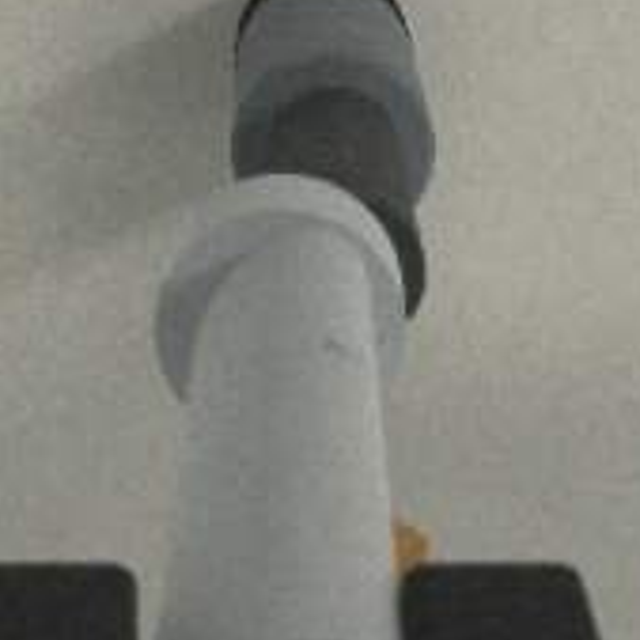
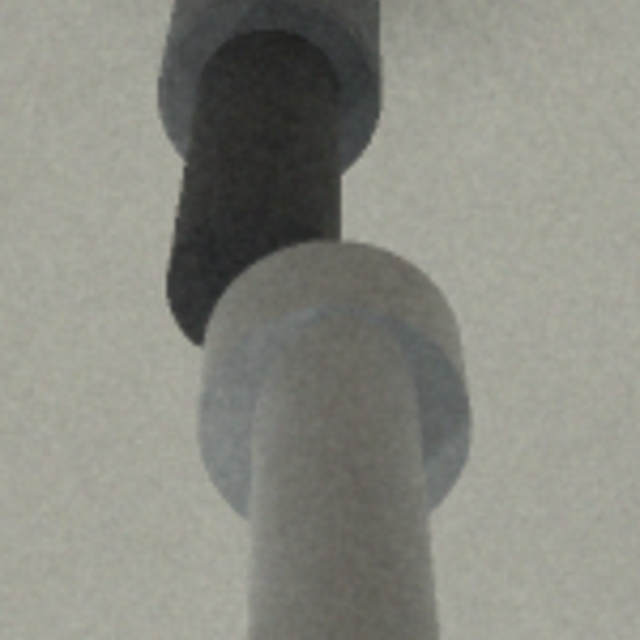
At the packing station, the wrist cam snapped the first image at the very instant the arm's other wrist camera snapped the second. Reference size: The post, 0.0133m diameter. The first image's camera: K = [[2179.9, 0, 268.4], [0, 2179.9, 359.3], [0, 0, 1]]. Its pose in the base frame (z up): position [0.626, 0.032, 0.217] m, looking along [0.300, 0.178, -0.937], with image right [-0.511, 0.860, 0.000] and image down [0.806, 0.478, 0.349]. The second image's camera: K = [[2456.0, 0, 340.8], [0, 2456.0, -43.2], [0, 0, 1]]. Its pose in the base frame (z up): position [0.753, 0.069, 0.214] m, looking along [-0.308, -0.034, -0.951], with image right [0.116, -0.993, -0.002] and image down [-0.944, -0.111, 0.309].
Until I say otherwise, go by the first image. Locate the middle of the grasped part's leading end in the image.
[281, 289]
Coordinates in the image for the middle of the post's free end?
[346, 275]
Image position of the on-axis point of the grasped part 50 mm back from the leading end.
[273, 557]
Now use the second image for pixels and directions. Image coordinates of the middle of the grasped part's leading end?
[332, 356]
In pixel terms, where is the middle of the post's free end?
[254, 287]
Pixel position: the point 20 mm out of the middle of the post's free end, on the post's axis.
[243, 415]
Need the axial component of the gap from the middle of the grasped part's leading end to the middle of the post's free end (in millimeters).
11.1 mm
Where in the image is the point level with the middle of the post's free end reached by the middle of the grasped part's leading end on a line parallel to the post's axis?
[333, 288]
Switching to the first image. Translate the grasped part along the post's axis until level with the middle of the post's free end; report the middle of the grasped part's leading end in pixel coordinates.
[280, 246]
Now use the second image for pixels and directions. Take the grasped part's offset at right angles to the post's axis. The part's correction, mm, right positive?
-6.0 mm
